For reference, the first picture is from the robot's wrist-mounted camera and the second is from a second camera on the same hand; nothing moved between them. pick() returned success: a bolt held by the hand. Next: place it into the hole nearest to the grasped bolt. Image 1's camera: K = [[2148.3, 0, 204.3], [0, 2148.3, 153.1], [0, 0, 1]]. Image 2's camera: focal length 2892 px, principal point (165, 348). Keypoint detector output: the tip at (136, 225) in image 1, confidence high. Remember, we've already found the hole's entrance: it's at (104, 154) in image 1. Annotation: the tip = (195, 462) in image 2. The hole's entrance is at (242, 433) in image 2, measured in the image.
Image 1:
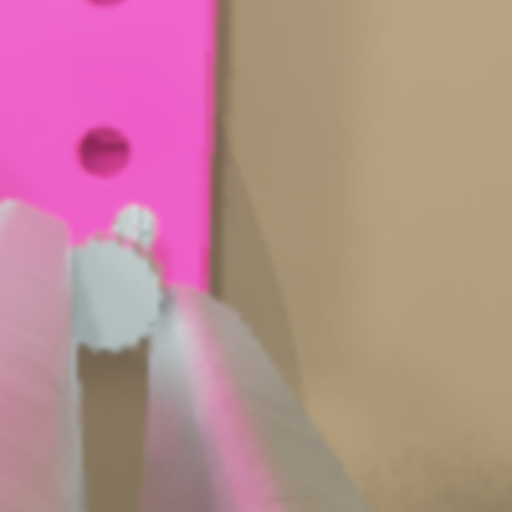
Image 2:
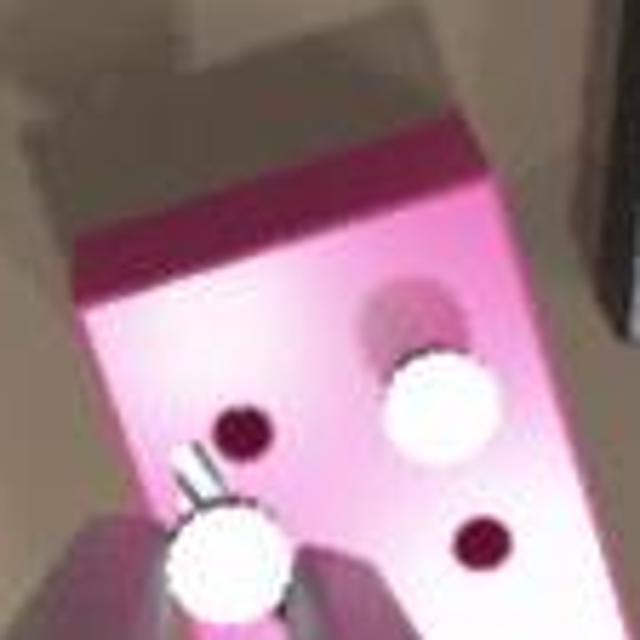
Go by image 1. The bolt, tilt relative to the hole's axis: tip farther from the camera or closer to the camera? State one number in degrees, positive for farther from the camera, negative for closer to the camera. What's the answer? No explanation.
1.0

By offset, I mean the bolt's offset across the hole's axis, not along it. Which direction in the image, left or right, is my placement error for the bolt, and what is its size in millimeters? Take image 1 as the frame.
Right, 3.2 mm

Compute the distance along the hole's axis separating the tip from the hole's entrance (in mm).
8.7 mm

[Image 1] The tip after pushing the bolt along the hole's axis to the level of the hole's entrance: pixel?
(142, 188)

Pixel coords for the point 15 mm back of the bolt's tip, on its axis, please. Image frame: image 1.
(106, 292)

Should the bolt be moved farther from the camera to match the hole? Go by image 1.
No

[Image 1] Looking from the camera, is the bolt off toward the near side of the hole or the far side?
Far side

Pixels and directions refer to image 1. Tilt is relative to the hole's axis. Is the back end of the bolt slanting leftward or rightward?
It slants leftward.

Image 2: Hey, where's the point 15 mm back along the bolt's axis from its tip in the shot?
(229, 558)

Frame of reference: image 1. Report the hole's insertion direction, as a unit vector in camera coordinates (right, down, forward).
[0.02, -0.28, 0.96]

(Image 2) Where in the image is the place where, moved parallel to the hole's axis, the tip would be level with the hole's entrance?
(189, 413)

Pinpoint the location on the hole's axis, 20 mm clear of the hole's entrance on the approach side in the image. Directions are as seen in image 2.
(263, 555)

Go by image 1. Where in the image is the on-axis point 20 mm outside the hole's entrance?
(83, 241)

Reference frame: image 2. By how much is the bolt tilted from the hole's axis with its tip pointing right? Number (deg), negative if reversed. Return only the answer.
-4.7

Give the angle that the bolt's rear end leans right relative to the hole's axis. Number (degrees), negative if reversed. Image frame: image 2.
4.7
